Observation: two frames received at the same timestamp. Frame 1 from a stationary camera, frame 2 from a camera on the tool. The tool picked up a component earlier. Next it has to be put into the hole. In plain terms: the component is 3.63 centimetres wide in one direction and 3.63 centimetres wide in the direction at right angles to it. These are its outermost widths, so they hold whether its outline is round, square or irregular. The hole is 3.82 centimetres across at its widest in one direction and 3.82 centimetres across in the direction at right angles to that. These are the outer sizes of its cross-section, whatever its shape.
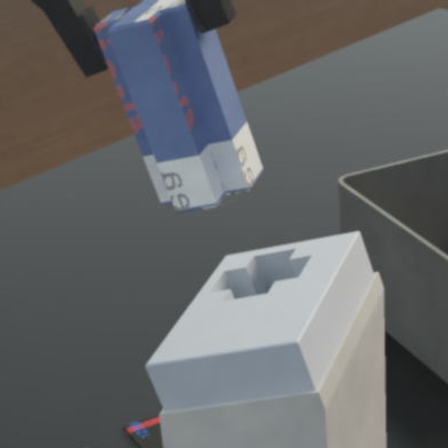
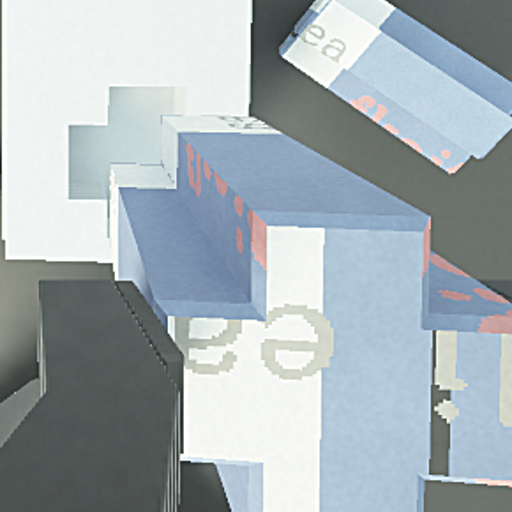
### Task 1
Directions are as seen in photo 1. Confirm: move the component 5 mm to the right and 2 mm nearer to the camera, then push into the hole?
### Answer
No. Tilt the component's rear end 2° further from the camera, pivoting on its tip. Then make that move, and push it straight in.
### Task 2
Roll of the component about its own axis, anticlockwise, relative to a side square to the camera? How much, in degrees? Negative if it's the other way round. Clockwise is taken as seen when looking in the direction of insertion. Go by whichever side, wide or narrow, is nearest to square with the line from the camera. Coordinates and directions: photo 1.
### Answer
-27
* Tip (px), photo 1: (213, 189)
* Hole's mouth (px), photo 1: (260, 274)
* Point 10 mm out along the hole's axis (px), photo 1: (251, 251)
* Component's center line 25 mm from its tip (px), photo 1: (191, 128)
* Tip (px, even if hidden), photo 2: (204, 207)
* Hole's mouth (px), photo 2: (146, 163)
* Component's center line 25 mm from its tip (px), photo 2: (234, 249)
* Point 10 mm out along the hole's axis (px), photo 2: (152, 173)
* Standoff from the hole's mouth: 37 mm
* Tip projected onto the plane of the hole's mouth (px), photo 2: (170, 162)
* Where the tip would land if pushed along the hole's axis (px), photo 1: (246, 277)
